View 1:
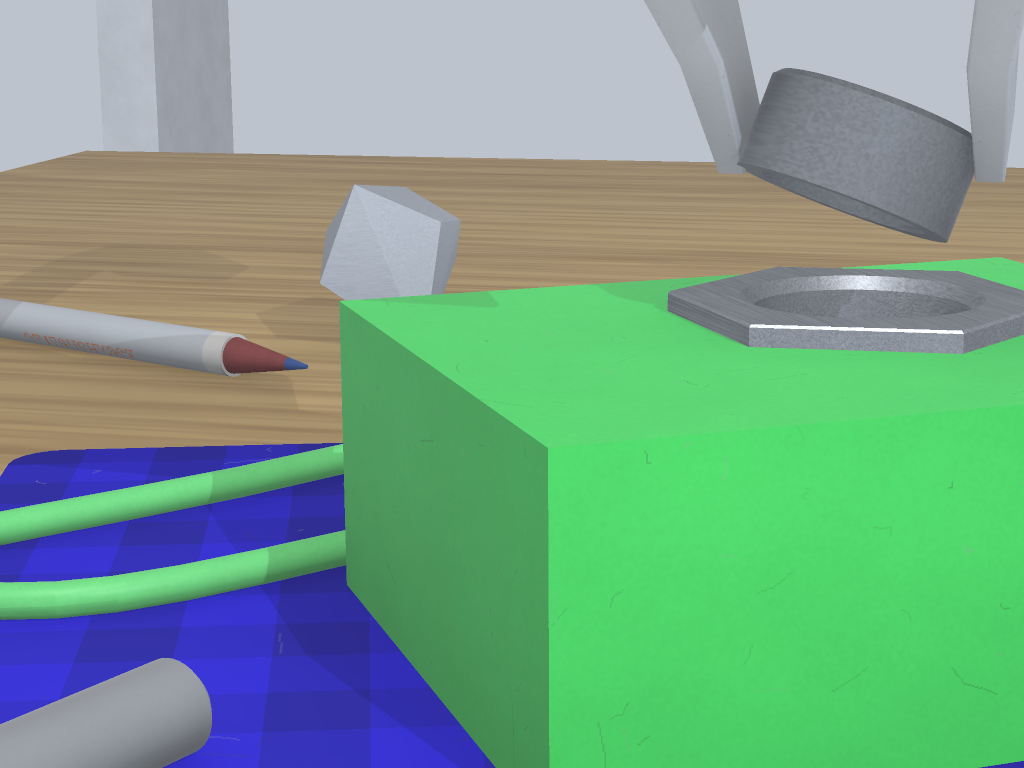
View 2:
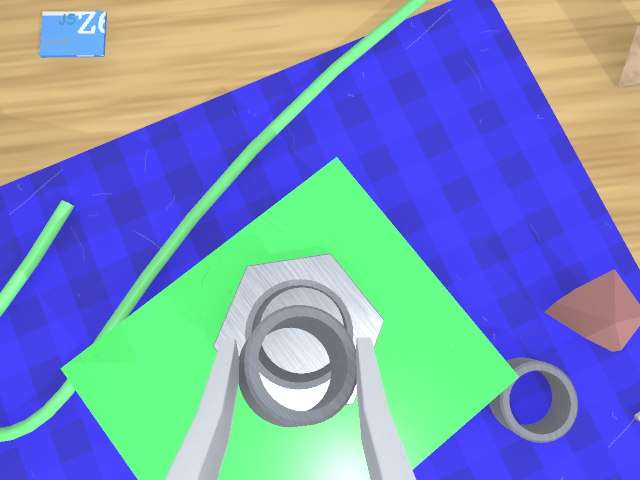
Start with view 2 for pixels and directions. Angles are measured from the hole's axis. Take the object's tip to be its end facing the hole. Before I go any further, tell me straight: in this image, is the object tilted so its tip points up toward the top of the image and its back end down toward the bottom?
No
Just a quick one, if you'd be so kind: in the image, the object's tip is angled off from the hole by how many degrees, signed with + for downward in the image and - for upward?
+15°
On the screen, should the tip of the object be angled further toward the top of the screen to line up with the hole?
Yes
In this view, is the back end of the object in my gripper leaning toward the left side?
No
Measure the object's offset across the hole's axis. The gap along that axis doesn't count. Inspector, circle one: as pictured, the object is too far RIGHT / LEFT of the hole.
Left
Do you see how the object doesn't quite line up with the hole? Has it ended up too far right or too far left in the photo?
It's ended up too far left.
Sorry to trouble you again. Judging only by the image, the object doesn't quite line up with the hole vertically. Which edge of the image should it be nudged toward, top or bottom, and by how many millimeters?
Top, 10.1 mm
